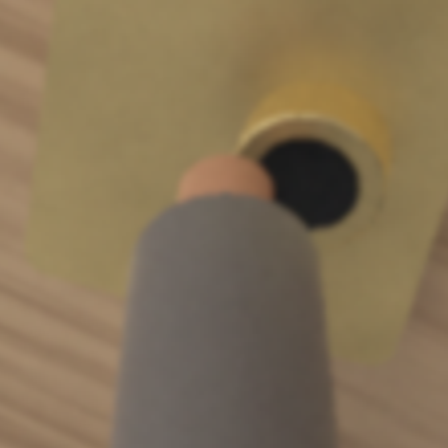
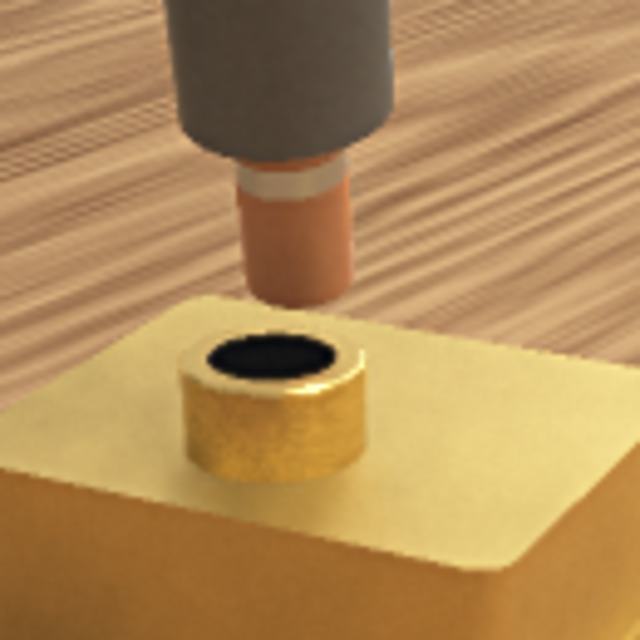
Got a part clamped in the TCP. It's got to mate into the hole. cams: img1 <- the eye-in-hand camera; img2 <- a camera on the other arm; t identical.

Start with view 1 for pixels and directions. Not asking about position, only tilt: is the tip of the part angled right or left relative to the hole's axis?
left
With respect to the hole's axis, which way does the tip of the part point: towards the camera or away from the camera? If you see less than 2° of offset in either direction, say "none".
away
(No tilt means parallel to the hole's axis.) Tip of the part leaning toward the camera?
No
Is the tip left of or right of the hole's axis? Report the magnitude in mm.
left, 10.8 mm
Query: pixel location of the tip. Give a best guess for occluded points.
(225, 194)
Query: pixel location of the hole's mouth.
(306, 184)
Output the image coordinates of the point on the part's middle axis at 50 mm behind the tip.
(224, 412)
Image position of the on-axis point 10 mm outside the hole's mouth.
(295, 219)
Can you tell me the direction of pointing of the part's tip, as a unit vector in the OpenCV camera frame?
[0.04, -0.54, 0.84]
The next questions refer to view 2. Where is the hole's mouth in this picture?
(272, 356)
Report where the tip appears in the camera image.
(300, 280)
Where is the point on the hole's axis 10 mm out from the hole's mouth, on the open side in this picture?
(269, 272)
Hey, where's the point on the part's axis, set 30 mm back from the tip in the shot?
(279, 30)
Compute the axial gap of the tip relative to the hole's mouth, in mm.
5.5 mm
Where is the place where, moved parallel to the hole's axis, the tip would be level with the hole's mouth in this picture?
(301, 325)
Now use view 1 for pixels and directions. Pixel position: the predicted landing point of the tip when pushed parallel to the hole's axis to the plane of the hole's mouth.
(232, 175)
